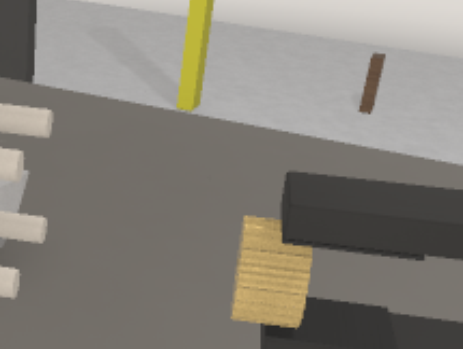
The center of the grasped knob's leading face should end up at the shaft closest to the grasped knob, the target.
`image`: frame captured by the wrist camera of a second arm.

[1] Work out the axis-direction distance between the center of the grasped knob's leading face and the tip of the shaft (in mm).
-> 50 mm
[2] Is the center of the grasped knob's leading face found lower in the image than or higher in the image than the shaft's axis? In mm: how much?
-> Lower, 2 mm
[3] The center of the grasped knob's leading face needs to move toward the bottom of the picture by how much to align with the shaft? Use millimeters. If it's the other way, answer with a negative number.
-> -2
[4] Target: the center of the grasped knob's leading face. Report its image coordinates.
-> (237, 267)
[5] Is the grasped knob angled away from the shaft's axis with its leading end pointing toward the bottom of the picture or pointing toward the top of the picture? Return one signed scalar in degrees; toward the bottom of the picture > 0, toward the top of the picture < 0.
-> 1
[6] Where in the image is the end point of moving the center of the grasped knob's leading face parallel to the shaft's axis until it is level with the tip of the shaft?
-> (45, 239)
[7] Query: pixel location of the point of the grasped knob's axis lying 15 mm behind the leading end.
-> (298, 275)
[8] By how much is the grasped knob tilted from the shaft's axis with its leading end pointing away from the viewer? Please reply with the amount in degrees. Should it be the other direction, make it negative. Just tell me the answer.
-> 1
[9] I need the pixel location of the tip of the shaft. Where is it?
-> (44, 230)
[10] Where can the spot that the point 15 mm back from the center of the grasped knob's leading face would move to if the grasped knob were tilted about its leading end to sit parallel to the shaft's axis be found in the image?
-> (298, 276)
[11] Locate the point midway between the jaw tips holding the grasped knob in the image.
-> (273, 269)
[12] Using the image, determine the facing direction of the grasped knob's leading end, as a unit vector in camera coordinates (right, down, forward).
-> [-0.98, -0.13, 0.16]
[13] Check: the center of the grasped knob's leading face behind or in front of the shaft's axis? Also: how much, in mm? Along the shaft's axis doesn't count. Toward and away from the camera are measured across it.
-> Hard to tell from this view: probably between 6 mm in front and 7 mm behind. I'd look again from closer, or from another side.
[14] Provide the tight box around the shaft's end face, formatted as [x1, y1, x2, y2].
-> [41, 217, 46, 243]
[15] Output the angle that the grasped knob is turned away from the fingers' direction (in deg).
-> 0°
